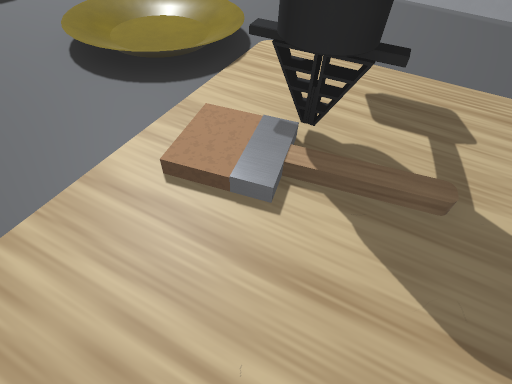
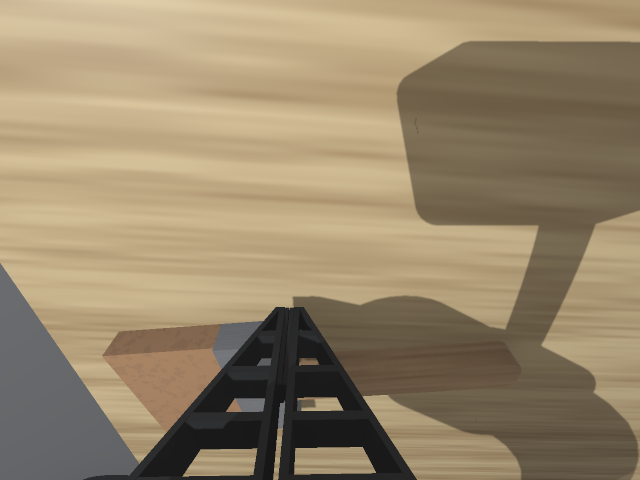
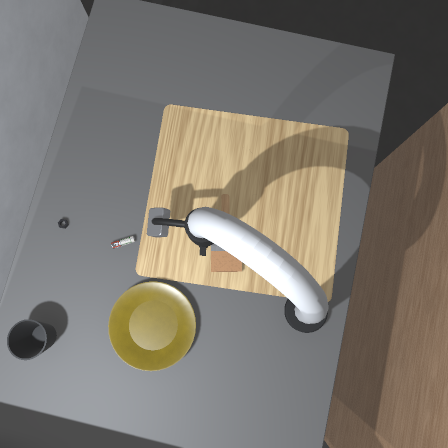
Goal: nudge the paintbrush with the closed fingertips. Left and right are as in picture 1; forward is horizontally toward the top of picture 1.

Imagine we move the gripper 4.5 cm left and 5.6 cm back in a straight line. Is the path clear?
No
